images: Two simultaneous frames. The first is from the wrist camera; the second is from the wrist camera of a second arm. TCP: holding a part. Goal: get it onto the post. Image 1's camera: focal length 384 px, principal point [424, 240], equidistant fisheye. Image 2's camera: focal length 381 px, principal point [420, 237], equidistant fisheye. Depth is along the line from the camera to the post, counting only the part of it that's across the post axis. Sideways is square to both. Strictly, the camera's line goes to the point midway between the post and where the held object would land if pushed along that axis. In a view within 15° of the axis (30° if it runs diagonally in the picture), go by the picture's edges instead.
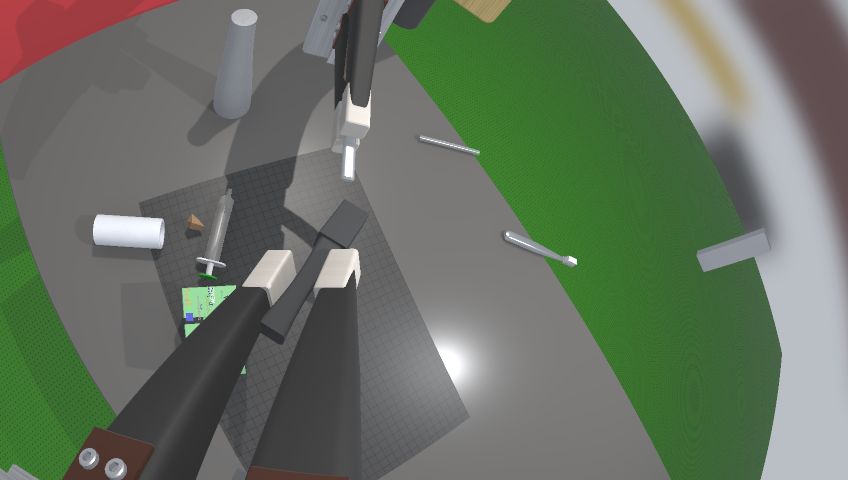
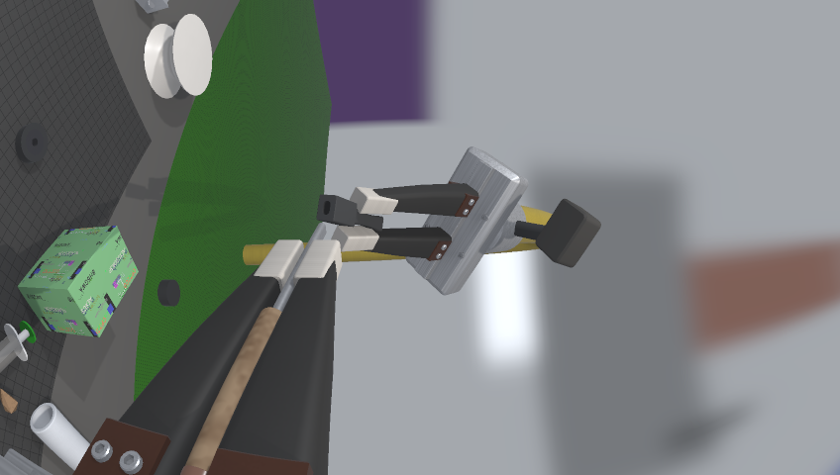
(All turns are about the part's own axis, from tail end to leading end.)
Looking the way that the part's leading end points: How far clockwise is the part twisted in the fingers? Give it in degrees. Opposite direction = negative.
29
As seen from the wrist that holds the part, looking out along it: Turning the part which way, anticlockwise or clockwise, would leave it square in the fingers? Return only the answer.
anticlockwise
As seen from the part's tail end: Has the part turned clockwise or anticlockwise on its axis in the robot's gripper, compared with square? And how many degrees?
clockwise, 29°
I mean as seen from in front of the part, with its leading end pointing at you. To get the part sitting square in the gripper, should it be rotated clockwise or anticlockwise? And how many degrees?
clockwise, 29°
